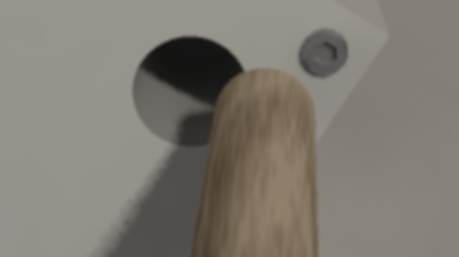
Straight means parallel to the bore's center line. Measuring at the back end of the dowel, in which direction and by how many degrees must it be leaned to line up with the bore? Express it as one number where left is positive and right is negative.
-3°
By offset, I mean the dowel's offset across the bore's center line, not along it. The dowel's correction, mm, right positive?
-8.6 mm
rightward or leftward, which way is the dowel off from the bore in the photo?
rightward
